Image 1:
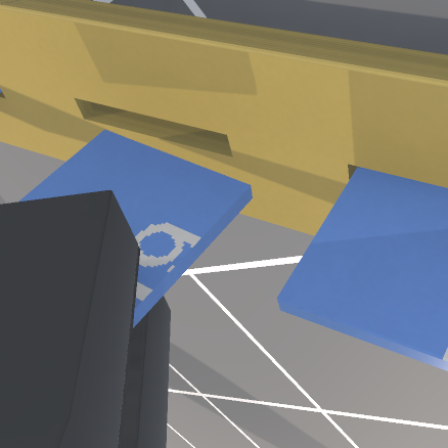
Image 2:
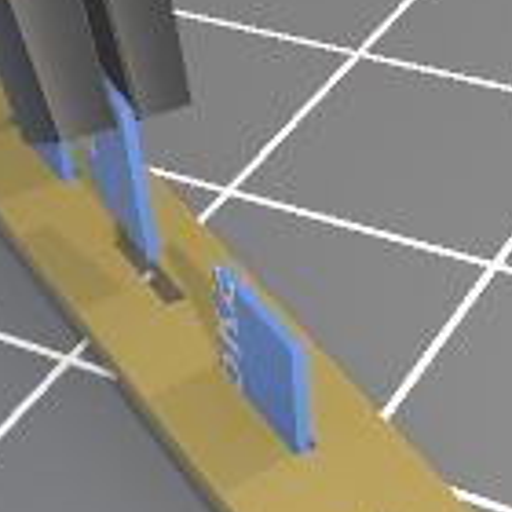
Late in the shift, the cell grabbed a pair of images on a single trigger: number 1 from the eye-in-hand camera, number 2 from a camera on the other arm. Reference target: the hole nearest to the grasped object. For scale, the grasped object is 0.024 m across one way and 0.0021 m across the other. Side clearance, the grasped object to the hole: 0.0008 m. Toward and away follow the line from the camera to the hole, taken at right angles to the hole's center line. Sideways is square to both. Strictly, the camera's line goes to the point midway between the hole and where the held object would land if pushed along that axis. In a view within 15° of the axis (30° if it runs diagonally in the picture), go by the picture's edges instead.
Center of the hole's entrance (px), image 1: (149, 126)
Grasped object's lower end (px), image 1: (175, 161)
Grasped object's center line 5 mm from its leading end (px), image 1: (150, 184)
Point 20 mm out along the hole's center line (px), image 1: (58, 231)
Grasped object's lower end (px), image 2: (124, 219)
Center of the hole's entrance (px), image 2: (142, 261)
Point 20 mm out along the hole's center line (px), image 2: (130, 163)
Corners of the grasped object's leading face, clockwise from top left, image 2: (90, 183), (101, 178), (159, 258), (148, 263)
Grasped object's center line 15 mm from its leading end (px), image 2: (111, 153)
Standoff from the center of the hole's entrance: 4.2 mm
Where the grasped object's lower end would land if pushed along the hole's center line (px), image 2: (126, 239)
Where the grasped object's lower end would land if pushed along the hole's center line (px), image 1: (193, 139)

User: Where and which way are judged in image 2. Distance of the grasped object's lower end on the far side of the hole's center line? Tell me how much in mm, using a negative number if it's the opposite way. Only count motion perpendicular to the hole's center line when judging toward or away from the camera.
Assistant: 6.7

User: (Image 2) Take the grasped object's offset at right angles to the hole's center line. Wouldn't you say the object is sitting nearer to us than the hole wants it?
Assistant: No

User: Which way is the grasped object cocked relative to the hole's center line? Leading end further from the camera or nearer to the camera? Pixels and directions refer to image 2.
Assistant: Further

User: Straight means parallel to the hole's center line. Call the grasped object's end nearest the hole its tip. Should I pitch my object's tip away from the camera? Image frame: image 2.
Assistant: No.

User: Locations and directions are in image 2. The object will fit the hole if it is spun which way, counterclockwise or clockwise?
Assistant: counterclockwise

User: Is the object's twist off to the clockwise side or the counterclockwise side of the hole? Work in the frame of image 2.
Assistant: clockwise

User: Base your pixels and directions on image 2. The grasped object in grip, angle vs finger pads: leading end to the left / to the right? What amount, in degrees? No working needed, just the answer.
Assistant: Right, 6 degrees

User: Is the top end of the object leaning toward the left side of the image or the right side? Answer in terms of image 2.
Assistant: Left side

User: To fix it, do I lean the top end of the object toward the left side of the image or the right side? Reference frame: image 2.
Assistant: Right side

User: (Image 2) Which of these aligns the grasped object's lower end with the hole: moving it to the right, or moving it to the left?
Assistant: Right

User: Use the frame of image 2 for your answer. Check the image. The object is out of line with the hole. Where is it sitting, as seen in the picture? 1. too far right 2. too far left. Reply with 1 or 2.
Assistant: 2
